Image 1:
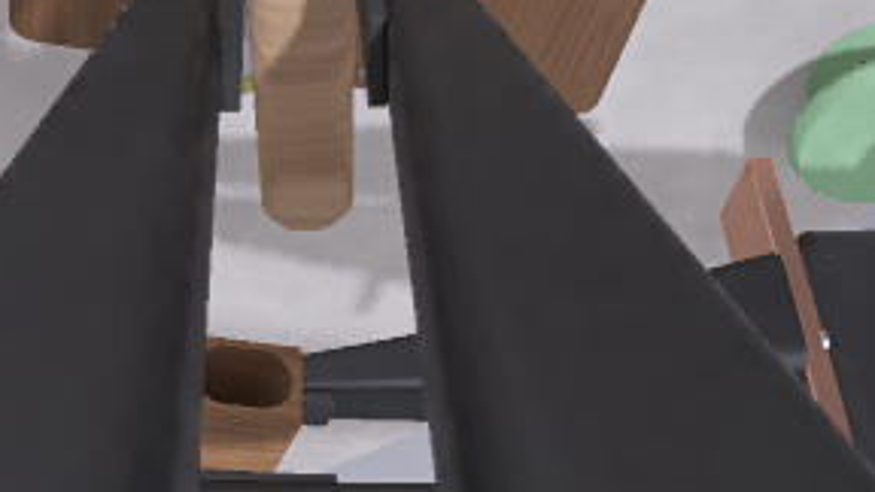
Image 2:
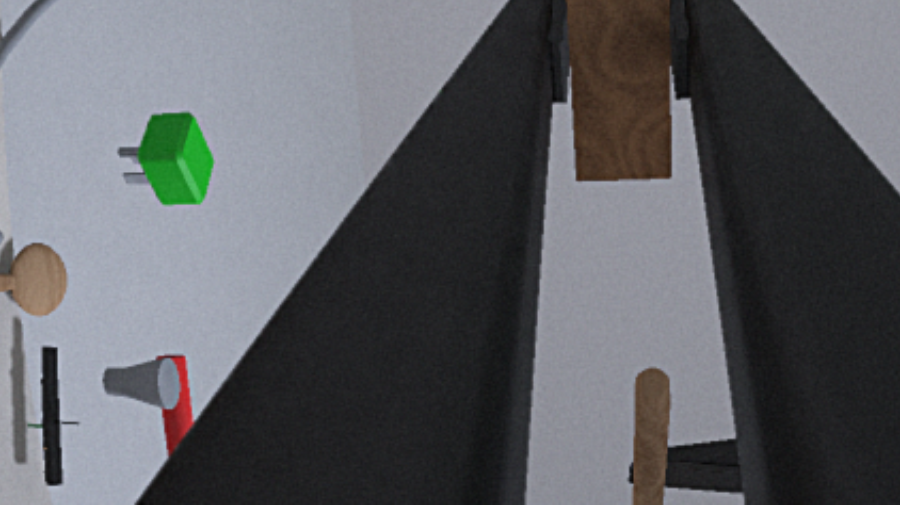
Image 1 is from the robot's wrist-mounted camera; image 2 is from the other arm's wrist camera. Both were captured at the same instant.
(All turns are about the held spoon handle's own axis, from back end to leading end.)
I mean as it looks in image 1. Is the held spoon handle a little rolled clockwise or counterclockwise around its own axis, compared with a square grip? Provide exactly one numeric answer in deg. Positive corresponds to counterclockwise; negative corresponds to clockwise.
2
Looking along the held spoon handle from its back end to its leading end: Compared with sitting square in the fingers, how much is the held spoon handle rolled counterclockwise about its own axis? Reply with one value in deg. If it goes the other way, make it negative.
2
